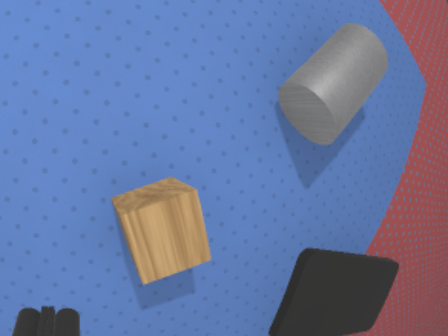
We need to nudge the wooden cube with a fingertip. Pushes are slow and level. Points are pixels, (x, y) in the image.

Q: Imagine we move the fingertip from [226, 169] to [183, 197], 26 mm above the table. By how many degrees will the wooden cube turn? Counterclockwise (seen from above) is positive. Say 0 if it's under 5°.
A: 20
